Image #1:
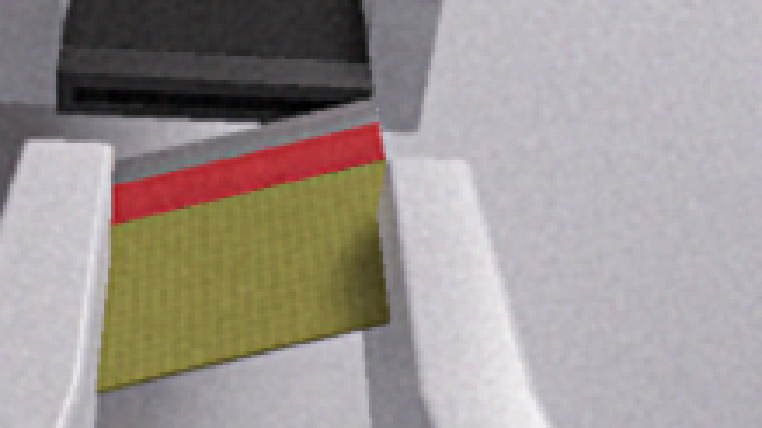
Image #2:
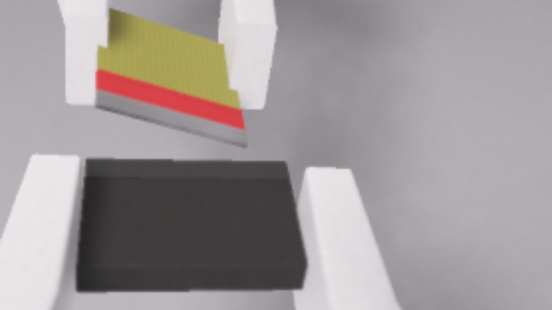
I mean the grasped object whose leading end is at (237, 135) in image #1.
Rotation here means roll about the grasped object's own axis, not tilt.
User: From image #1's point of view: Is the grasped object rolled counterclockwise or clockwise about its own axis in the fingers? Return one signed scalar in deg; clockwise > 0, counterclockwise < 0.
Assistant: -19
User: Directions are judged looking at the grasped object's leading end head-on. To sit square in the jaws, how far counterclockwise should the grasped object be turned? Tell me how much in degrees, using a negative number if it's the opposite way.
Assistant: 19
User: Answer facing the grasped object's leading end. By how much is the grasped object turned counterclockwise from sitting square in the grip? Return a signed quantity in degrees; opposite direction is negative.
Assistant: -19
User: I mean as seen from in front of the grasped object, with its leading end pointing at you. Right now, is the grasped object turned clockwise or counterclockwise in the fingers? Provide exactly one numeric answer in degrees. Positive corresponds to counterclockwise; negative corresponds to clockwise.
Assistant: -19
